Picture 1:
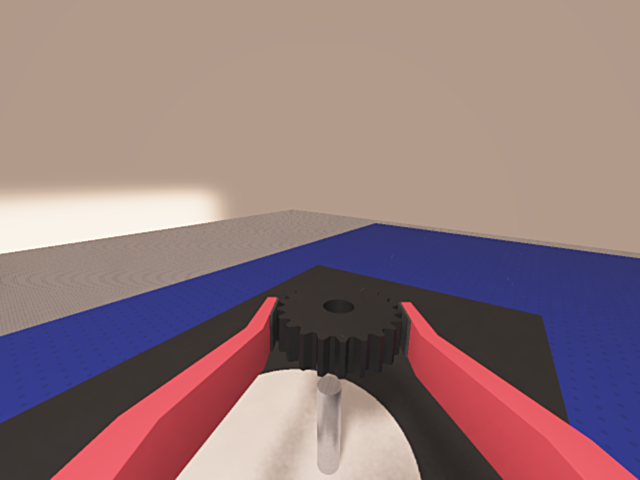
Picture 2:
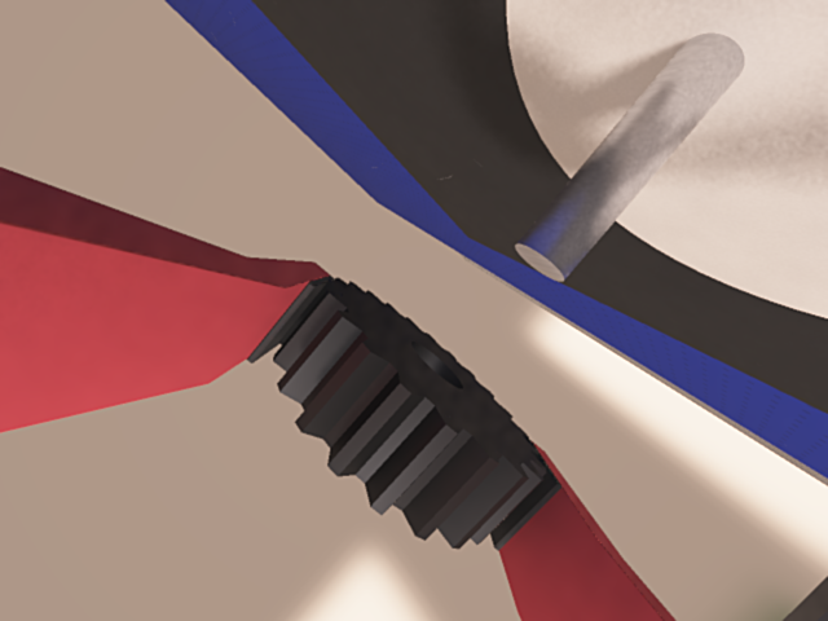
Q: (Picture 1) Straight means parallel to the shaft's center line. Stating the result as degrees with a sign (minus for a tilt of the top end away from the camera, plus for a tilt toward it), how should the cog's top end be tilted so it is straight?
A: +2°
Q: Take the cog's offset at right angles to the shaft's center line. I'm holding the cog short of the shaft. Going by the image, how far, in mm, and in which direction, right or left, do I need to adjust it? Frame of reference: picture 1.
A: 3.6 mm, left
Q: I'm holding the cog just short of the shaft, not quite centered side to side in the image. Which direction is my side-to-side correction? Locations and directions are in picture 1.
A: Leftward.
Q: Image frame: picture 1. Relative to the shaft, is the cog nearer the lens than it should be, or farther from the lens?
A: Nearer
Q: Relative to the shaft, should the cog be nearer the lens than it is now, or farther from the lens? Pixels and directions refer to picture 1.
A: Farther
